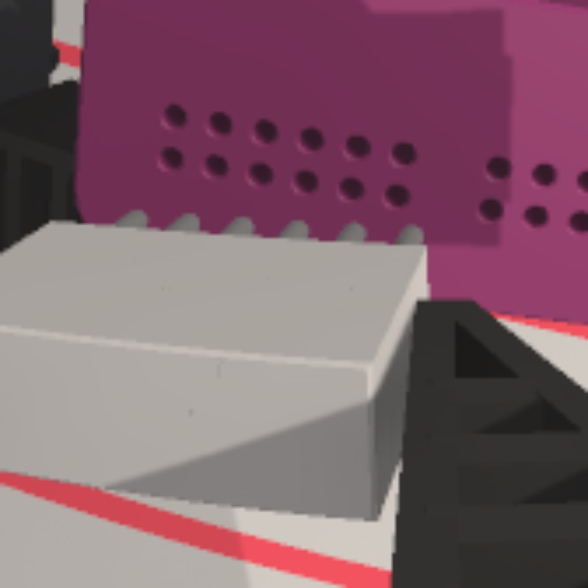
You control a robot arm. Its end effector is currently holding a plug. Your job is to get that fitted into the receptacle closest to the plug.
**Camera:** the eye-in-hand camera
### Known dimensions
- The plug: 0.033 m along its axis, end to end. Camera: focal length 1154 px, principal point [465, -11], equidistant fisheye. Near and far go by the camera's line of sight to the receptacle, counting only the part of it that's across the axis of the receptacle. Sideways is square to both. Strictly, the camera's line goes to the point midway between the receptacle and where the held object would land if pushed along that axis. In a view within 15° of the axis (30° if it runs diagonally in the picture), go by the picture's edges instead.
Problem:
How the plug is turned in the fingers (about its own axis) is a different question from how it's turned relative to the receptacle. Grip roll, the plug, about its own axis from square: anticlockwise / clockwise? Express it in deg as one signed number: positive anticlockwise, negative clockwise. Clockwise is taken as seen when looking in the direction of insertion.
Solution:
-1

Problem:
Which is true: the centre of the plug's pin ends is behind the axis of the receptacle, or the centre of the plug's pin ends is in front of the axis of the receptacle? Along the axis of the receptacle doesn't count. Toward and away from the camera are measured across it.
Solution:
in front

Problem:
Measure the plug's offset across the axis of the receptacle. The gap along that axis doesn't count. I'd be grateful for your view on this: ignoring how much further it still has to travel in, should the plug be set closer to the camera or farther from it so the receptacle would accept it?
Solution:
farther

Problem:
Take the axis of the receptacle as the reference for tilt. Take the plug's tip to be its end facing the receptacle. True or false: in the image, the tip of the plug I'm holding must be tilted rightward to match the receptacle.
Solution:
False

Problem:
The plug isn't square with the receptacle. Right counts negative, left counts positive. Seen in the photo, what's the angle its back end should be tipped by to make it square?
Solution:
-9°

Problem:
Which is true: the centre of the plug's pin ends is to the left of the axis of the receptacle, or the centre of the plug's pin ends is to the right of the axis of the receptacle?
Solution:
right

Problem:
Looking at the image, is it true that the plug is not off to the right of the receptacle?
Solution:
No

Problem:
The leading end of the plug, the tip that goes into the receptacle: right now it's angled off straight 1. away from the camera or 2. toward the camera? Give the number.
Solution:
1

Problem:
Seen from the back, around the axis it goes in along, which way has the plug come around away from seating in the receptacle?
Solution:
Counterclockwise

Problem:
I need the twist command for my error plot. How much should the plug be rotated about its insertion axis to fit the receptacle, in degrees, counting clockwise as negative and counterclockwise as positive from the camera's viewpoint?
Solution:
-10°

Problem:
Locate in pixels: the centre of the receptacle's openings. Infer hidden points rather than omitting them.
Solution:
[284, 158]

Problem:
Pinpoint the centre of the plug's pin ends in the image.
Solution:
[271, 255]

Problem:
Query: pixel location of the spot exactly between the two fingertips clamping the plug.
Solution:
[193, 323]

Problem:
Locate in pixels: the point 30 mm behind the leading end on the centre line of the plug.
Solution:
[147, 401]

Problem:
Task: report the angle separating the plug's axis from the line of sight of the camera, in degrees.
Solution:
25 deg

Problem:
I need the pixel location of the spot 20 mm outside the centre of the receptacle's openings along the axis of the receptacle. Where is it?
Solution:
[254, 238]

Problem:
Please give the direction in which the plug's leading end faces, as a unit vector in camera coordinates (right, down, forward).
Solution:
[0.12, -0.11, 0.99]

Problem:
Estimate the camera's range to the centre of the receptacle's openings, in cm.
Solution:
12.7 cm

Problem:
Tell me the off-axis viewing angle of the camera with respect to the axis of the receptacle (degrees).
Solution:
24 deg

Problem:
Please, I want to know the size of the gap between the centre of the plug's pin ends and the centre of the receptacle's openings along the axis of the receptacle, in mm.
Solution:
25.0 mm

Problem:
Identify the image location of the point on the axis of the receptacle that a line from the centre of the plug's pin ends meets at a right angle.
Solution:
[246, 263]

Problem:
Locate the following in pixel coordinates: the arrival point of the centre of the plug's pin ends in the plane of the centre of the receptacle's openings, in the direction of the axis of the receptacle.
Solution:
[305, 151]

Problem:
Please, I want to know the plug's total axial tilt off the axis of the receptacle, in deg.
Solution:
11 deg
